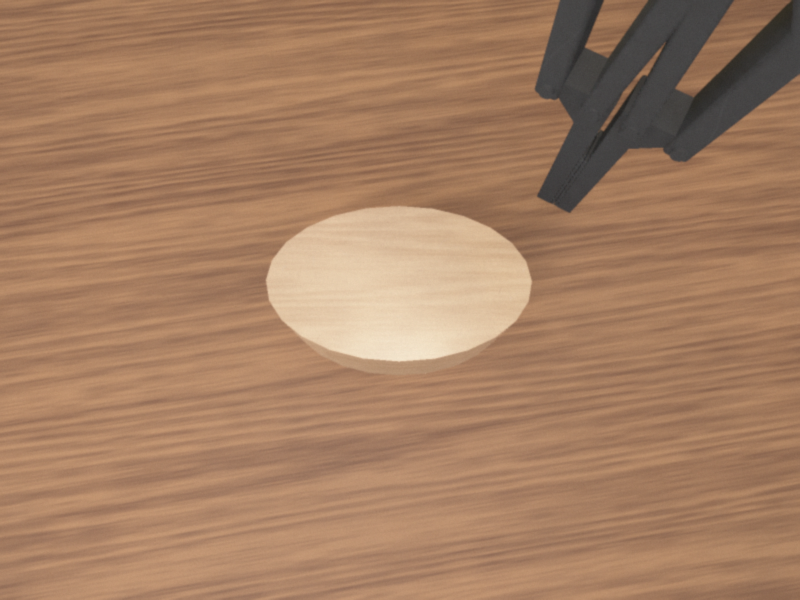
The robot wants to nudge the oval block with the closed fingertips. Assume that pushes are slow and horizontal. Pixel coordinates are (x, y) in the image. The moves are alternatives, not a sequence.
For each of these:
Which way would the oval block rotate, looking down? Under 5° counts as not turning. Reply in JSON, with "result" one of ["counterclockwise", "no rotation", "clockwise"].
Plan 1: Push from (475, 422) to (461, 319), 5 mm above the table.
{"result": "counterclockwise"}
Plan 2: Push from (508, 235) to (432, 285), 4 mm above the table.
{"result": "no rotation"}
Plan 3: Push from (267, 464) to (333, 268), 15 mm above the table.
{"result": "clockwise"}
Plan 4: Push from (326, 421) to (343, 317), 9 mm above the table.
{"result": "clockwise"}
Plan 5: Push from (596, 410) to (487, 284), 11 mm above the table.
{"result": "counterclockwise"}
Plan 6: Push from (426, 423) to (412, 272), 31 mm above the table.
{"result": "counterclockwise"}
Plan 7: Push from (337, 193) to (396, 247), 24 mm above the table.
{"result": "clockwise"}
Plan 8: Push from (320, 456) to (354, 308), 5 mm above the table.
{"result": "clockwise"}
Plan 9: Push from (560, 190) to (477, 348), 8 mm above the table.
{"result": "clockwise"}
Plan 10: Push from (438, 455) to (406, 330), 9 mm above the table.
{"result": "no rotation"}
